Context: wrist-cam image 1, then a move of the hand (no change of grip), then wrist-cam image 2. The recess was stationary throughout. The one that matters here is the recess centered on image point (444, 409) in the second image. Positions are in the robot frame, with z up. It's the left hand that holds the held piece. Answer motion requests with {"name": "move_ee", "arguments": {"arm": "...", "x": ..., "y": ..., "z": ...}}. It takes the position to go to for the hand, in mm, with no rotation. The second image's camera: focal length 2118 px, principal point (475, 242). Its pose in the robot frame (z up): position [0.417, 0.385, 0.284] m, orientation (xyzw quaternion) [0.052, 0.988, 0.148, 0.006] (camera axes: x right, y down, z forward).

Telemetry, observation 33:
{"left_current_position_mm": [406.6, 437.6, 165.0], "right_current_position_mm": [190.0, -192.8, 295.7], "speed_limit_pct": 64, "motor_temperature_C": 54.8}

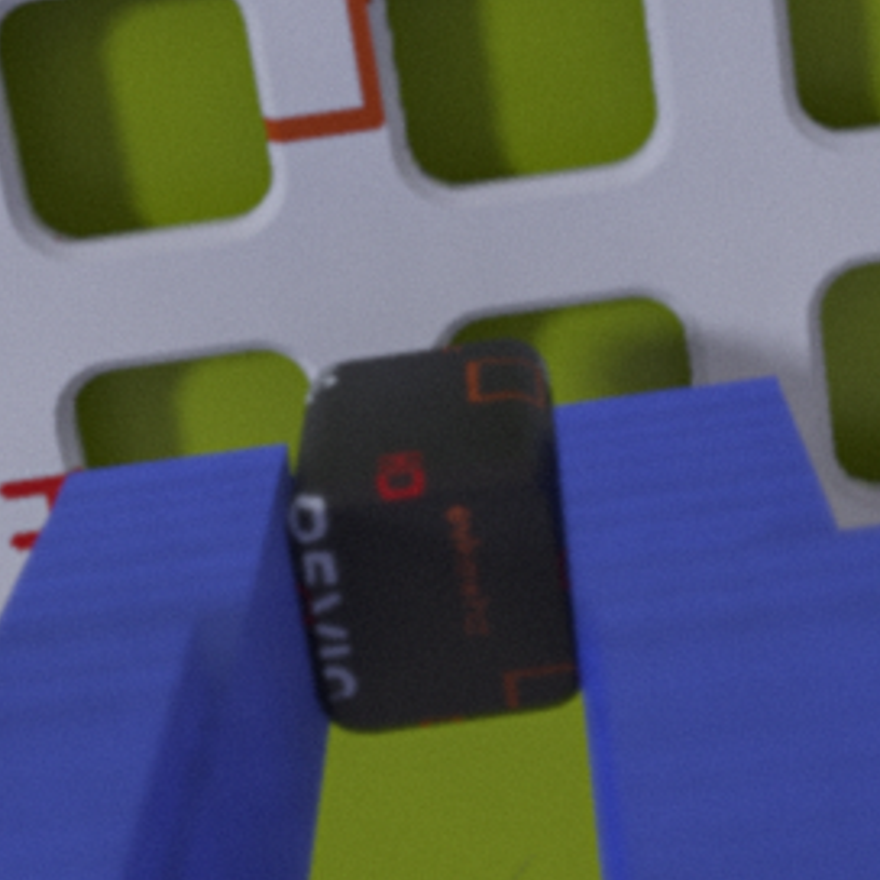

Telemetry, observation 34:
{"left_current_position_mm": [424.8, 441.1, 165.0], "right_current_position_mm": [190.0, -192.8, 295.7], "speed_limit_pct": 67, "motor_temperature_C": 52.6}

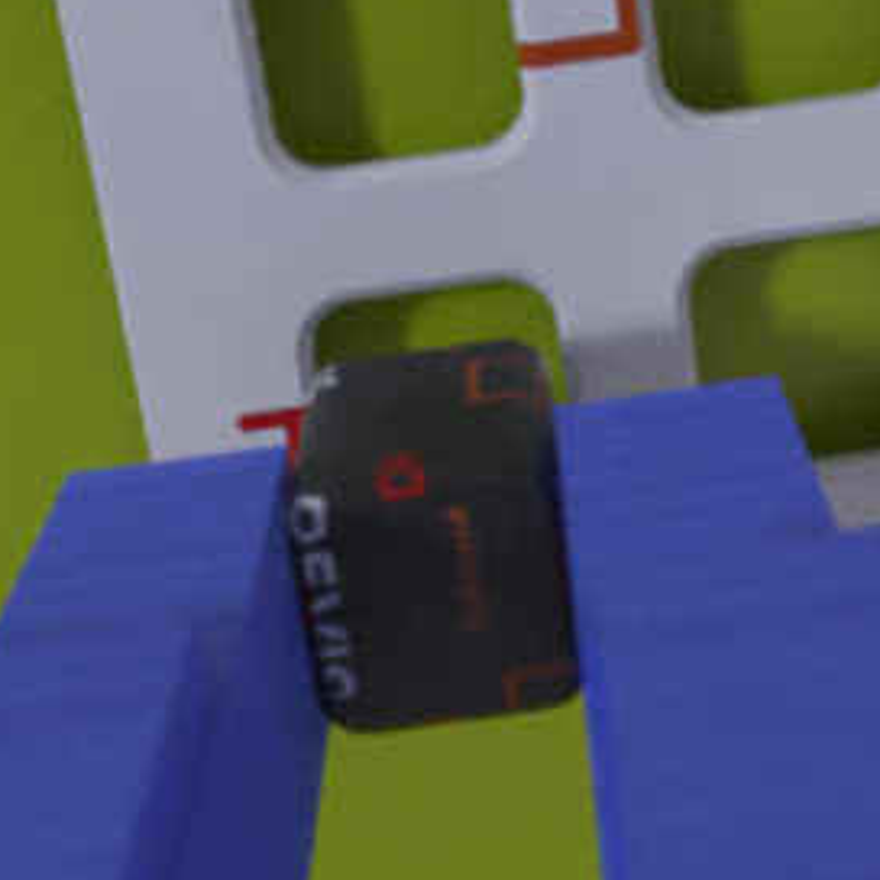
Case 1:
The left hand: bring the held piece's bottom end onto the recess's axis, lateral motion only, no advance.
{"name": "move_ee", "arguments": {"arm": "left", "x": 424.7, "y": 442.0, "z": 165.0}}
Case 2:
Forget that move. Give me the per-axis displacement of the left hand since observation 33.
[18.2, 3.5, 0.0]
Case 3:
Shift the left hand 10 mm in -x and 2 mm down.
{"name": "move_ee", "arguments": {"arm": "left", "x": 414.8, "y": 441.1, "z": 163.0}}
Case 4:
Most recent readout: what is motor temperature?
52.6 C
